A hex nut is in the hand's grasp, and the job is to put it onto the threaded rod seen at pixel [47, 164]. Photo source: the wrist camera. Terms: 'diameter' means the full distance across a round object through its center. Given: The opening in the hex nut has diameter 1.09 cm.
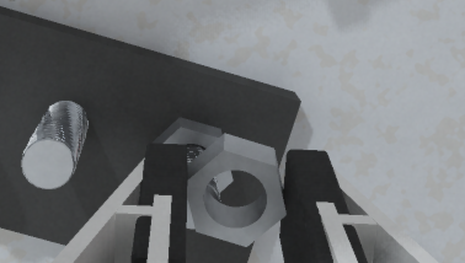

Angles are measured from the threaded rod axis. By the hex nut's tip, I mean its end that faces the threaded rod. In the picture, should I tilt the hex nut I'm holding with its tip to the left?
Yes
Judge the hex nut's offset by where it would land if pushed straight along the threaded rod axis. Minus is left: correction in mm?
-34.0 mm
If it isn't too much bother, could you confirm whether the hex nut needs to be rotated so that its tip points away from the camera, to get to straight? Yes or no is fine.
Yes
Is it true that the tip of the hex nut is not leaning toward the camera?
No
